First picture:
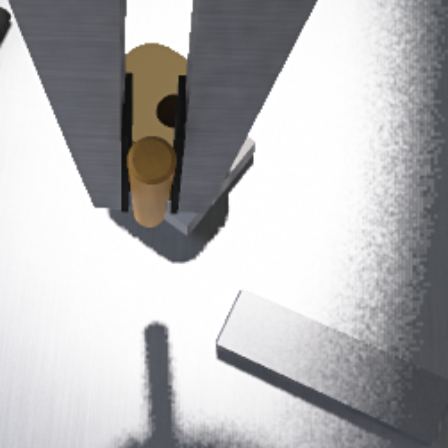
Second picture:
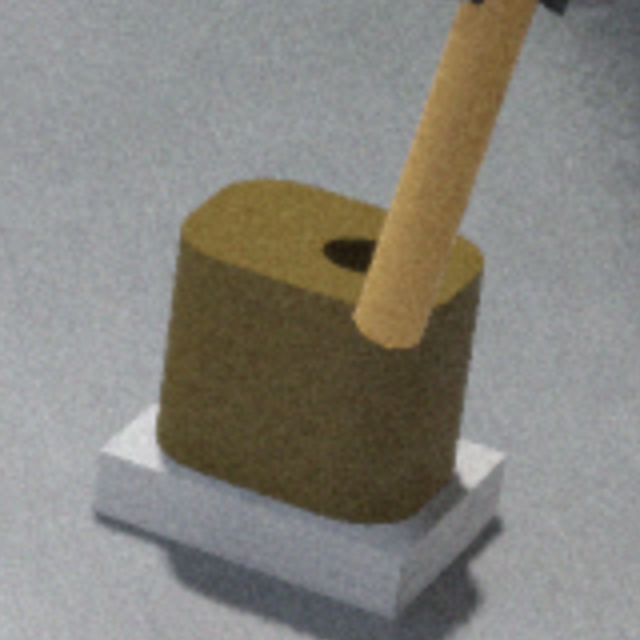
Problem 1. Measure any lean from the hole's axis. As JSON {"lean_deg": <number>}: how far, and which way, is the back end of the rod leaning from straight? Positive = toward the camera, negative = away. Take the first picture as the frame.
{"lean_deg": 15}
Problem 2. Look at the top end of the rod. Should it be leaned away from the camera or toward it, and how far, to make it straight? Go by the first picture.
Away from the camera, 15 degrees
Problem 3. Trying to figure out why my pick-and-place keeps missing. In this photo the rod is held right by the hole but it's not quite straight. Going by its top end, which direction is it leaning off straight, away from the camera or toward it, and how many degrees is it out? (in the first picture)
Toward the camera, 15°
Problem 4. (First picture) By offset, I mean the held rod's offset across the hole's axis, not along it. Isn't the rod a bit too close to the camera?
Yes
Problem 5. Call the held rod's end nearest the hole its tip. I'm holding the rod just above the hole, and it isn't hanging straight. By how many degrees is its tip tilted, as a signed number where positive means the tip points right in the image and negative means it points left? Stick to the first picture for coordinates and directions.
-2°
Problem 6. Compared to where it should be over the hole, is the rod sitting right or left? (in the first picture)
left
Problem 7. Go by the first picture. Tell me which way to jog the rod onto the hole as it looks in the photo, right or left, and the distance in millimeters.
Right, 10 millimeters
